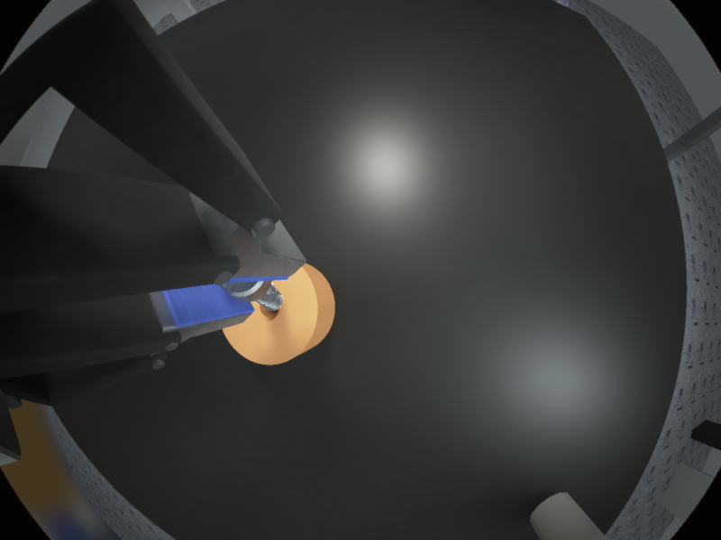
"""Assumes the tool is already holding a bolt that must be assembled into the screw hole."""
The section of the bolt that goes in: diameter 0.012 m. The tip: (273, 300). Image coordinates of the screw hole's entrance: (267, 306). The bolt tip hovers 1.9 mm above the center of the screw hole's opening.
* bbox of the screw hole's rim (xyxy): [257, 295, 276, 317]
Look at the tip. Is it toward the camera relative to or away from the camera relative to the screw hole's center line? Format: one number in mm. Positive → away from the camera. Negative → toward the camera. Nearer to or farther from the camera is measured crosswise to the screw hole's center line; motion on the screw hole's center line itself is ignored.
-5
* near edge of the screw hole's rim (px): (276, 306)
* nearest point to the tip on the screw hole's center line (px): (265, 306)
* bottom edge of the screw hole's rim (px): (267, 317)
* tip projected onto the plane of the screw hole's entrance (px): (274, 300)
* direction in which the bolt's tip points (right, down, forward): [-0.15, 0.28, 0.95]
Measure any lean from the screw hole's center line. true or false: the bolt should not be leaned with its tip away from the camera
true
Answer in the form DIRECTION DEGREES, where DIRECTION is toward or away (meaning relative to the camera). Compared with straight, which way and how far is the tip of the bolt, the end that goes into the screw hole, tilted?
away 16.1
